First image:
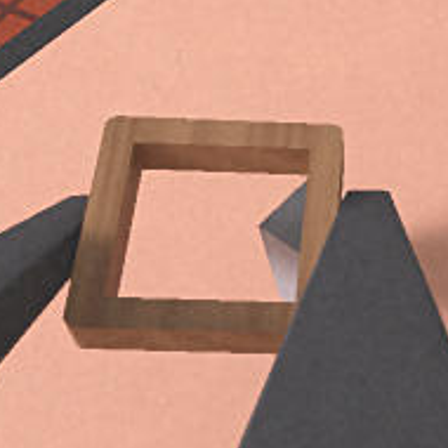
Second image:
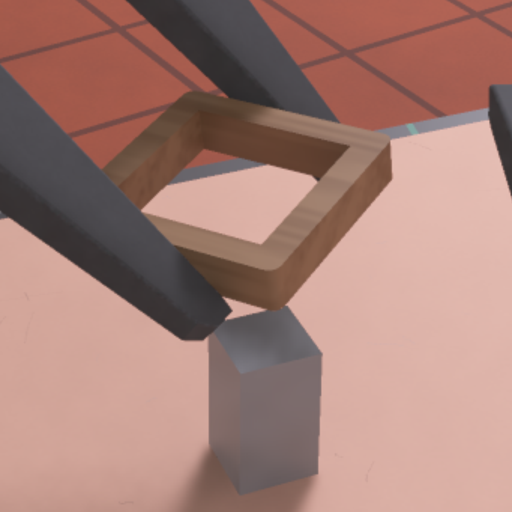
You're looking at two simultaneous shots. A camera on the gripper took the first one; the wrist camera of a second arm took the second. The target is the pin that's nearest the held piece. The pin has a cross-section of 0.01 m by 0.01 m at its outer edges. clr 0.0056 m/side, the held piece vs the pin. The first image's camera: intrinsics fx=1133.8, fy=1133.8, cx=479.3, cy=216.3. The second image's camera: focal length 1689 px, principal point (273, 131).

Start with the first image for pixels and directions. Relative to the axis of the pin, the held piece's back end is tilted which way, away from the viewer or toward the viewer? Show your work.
If it were straight, the held piece would be seen about 37° from end-on
It's seen about 32° from end-on
Its back end leans 37 - 32 = 5° toward the viewer, so its leading end points away from the viewer
Final answer: toward
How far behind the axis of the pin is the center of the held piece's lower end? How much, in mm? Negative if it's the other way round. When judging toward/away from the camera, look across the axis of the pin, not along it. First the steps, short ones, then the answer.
The first image: leading end at (217, 244), pin at (311, 219)
The second image: leading end at (232, 213), pin at (264, 338)
Let g be the gap along the axis, d the offset away from the first image's camera, and s the offset to the right in the first image
s ≈ -12.0 mm
In the first image it looks -0.4 mm out along the axis: 0.6 g + 0.8 d + 0.05 s = -0.4
In the second image it looks 14.6 mm out along the axis: 0.8 g - 0.1 d - 0.59 s = 14.6
Solving: g = 8.6 mm, d = -6.2 mm
Final answer: -6.2
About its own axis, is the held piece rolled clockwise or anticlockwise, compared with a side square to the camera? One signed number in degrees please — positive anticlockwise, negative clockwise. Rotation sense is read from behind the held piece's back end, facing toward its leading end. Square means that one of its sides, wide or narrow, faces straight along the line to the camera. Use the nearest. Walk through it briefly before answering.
Across its leading end, its midline runs from (95, 240) to (338, 248)
Square to the camera, that would run from (95, 273) to (334, 216)
So it's rolled about 18° clockwise
Final answer: -18
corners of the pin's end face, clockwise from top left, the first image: (257, 225), (308, 177), (364, 212), (314, 263)
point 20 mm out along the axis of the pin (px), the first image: (287, 119)
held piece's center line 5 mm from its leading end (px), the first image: (212, 222)
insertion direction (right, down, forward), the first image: [0.02, 0.59, 0.81]
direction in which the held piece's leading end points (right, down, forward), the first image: [-0.07, 0.54, 0.84]
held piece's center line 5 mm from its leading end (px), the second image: (228, 178)
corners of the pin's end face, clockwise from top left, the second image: (208, 324), (287, 305), (322, 353), (240, 373)
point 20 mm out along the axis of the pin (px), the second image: (267, 188)
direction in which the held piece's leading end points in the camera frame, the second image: [0.08, 0.84, 0.53]
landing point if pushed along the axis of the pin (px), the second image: (232, 273)
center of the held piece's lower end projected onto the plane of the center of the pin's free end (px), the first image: (231, 283)
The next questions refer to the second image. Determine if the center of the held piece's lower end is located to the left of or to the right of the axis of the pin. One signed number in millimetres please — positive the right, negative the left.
-3.8
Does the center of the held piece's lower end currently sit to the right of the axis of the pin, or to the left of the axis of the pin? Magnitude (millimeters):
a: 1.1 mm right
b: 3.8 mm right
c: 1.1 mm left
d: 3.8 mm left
d
